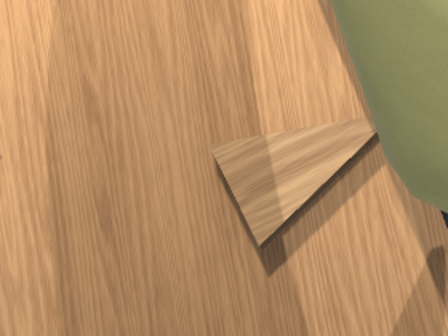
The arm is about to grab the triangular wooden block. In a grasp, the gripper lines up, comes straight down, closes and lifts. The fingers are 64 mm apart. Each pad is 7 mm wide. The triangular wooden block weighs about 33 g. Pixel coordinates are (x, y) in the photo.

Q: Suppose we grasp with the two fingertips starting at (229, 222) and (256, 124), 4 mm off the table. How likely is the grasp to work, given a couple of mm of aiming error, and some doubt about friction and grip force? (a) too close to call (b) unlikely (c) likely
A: a
